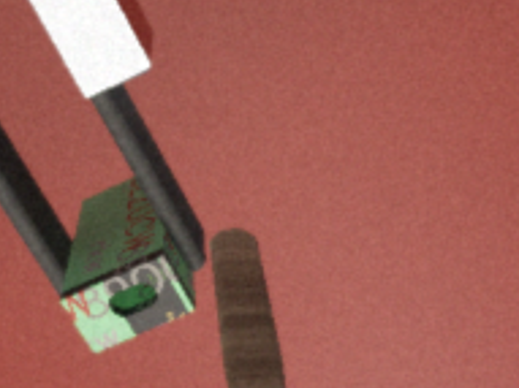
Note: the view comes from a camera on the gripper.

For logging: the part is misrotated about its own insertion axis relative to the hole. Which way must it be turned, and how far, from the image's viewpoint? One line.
counterclockwise 26.0 degrees

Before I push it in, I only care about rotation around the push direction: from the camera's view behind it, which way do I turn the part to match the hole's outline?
Counterclockwise

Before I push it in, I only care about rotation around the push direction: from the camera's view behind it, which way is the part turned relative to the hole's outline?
Clockwise

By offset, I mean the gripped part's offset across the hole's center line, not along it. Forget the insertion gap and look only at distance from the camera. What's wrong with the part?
Too close to the camera.

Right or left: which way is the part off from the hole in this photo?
It's off to the right.

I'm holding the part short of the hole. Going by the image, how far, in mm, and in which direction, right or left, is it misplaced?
21.2 mm, right

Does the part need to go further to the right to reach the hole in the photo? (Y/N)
N
